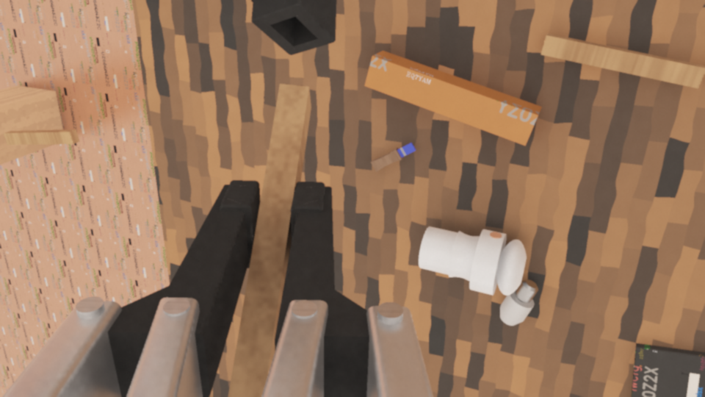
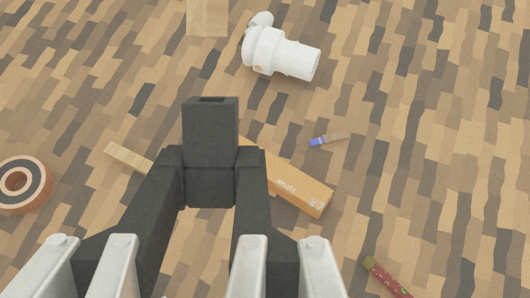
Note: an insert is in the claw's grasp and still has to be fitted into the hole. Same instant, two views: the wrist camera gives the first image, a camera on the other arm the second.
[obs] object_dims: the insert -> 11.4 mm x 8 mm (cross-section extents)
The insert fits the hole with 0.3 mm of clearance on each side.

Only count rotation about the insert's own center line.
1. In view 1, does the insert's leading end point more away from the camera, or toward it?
Away
